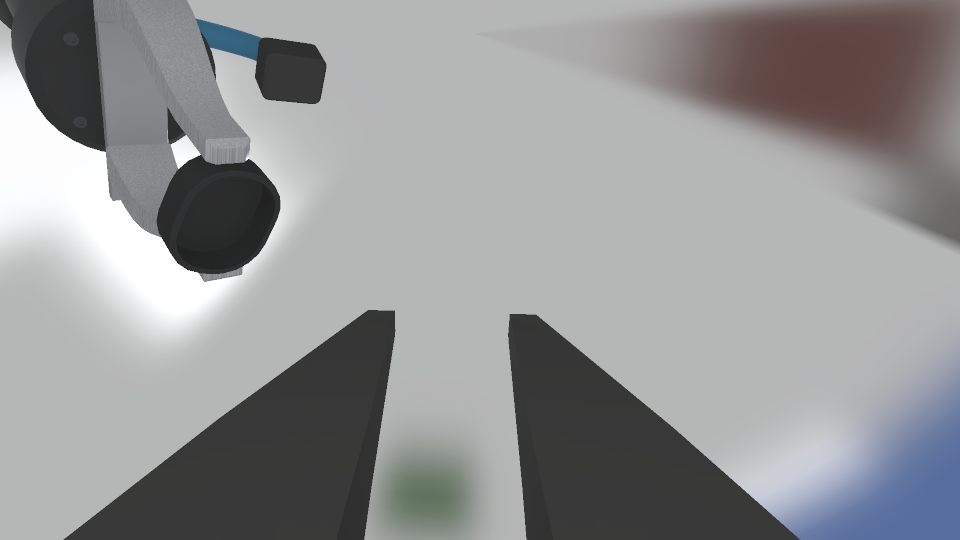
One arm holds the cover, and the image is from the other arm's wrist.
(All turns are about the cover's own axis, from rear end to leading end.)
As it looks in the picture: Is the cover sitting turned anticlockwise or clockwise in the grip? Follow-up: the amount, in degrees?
Clockwise, 19.9°
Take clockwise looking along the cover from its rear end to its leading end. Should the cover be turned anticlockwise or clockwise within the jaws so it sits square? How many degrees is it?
Clockwise, 19.9°
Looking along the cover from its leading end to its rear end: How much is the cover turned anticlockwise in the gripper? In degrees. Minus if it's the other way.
-19.9
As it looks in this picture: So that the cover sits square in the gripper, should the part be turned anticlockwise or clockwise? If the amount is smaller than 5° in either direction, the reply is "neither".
Anticlockwise
